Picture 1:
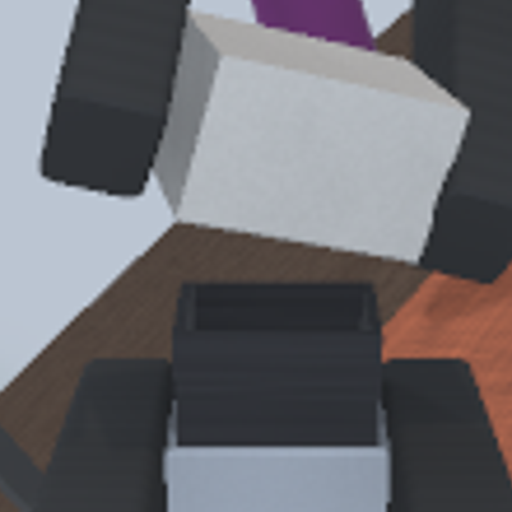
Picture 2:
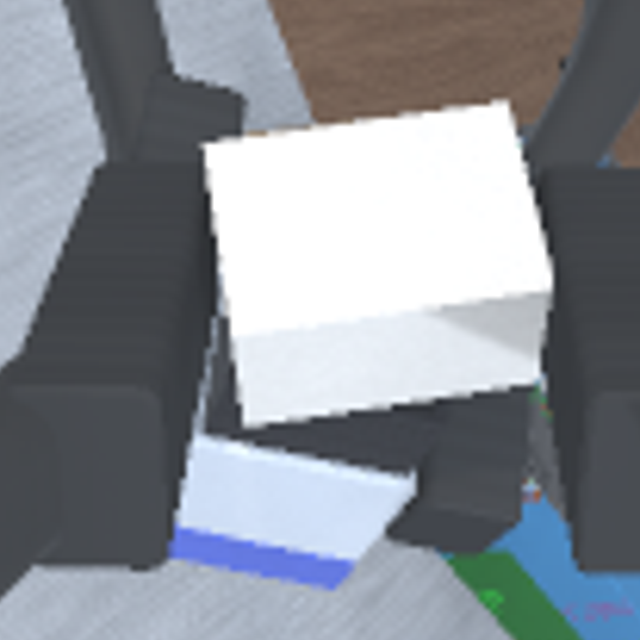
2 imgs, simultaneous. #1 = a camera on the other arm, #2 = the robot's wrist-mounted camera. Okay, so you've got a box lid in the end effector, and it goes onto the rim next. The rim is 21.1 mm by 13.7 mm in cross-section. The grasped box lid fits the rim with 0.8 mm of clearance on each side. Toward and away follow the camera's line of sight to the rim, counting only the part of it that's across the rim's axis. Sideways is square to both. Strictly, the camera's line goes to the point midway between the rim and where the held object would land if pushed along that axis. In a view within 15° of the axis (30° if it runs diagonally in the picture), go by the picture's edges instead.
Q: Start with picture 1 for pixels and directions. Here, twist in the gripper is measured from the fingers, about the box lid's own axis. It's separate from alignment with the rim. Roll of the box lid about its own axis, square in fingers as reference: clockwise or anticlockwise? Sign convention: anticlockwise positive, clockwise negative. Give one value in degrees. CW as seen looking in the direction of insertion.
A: 10
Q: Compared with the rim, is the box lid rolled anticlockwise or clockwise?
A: anticlockwise
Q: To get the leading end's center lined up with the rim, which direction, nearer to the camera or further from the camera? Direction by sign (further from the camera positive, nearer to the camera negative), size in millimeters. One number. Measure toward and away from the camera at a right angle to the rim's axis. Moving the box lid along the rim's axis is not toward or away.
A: -3
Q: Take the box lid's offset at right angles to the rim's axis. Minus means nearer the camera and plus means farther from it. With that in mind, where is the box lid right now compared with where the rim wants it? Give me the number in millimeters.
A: +3 mm
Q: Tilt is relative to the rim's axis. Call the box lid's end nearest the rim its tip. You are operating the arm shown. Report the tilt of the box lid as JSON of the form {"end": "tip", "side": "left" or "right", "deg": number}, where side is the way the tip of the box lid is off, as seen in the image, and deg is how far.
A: {"end": "tip", "side": "left", "deg": 16}
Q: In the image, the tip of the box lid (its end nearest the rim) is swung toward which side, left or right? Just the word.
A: left
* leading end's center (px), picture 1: (277, 208)
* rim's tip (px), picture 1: (277, 307)
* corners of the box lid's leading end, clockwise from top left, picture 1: (144, 157), (361, 197), (417, 264), (175, 222)
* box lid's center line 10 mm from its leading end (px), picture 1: (304, 118)
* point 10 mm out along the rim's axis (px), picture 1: (277, 216)
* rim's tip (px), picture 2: (346, 338)
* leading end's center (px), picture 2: (374, 314)
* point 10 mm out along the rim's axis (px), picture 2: (376, 289)
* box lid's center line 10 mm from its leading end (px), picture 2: (375, 256)
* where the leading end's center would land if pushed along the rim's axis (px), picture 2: (344, 363)
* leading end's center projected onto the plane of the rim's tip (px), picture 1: (277, 297)
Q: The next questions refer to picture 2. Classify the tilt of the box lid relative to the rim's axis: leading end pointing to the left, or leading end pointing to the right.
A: right
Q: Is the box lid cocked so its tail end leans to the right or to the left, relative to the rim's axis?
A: left
